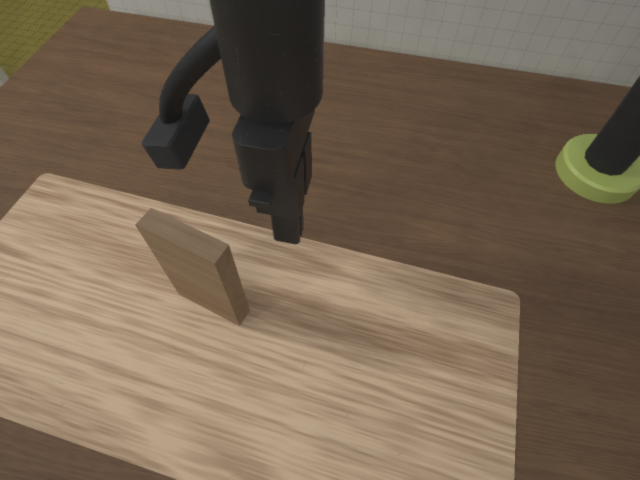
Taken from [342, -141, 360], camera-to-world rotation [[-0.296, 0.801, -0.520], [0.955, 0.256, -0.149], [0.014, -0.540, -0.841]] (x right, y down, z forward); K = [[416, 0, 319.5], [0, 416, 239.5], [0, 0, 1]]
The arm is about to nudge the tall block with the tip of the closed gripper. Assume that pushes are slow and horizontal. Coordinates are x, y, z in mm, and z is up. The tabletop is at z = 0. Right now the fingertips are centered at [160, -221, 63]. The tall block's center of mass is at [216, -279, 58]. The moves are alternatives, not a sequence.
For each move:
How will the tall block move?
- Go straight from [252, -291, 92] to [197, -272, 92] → It starts to tip over.
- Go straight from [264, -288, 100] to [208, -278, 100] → It starts to tip over.
